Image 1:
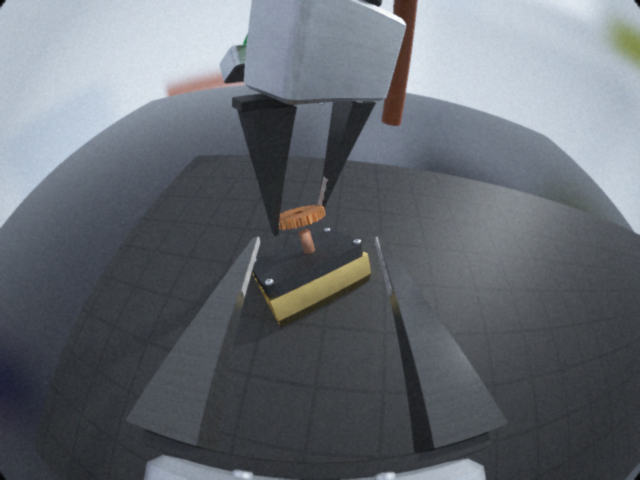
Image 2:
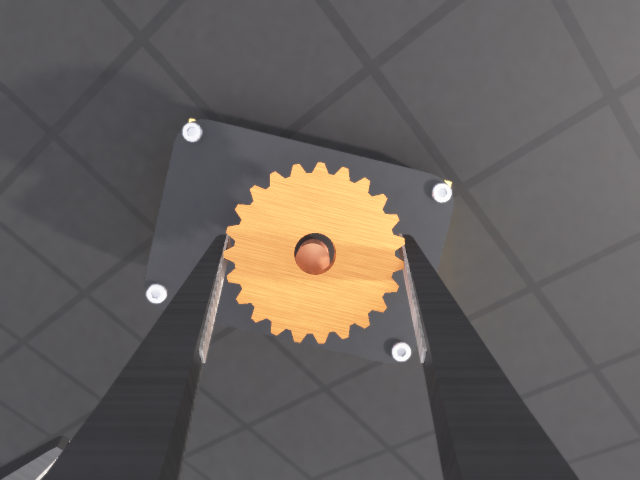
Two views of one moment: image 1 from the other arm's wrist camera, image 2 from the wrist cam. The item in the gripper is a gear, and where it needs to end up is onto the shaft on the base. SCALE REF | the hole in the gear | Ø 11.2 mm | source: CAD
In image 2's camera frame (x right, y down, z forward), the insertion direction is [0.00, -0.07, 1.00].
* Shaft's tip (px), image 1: (304, 231)
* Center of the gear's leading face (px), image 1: (299, 220)
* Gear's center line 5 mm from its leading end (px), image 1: (298, 215)
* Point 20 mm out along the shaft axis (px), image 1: (298, 210)
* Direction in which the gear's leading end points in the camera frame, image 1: [0.22, 0.92, 0.32]
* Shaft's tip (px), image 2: (312, 260)
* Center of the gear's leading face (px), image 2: (314, 251)
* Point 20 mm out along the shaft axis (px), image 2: (311, 268)
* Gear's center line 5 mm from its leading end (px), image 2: (314, 253)
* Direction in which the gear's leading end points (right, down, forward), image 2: [-0.04, -0.05, 1.00]
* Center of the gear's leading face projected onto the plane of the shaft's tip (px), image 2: (314, 248)
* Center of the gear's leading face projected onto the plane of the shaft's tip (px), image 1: (302, 230)
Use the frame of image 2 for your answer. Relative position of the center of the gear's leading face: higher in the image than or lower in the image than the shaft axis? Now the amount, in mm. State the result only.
Higher, 3.6 mm
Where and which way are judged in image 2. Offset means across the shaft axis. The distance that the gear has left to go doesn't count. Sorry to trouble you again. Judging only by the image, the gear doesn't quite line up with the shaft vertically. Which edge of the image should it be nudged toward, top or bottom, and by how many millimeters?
Bottom, 3.6 mm
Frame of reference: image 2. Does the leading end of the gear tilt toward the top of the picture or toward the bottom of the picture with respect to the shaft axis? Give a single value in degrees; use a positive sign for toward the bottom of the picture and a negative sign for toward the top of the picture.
1
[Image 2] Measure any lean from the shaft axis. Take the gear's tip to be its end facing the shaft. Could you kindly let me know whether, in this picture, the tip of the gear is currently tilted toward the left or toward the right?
The tip is tilted toward the left.
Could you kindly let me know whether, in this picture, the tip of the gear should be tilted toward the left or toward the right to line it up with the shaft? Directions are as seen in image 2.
The tip should be tilted toward the right.
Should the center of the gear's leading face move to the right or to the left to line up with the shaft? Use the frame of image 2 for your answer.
Left
